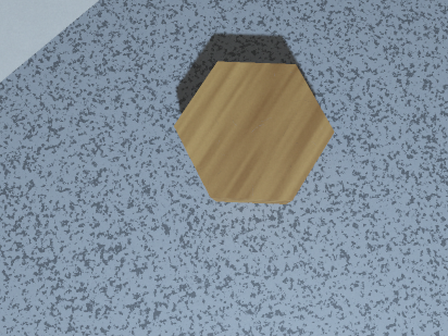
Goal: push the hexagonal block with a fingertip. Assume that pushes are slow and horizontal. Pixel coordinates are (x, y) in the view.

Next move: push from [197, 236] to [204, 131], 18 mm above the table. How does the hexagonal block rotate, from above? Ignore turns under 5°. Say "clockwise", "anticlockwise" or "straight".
clockwise
